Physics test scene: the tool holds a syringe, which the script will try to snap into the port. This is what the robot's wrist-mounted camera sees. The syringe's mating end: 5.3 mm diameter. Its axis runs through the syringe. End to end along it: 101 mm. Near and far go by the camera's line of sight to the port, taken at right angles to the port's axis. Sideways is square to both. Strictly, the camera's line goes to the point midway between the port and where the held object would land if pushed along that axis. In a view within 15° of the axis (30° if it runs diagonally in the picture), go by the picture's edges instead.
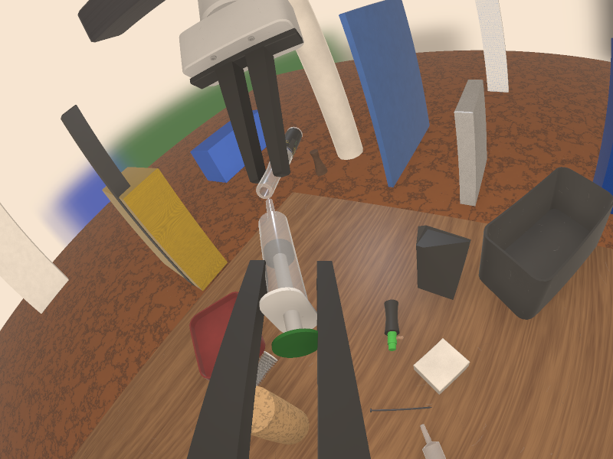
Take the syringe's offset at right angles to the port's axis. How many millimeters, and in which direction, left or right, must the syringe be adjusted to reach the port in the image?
5.5 mm, left

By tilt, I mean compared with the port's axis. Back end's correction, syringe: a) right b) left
b

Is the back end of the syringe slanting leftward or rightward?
It slants rightward.
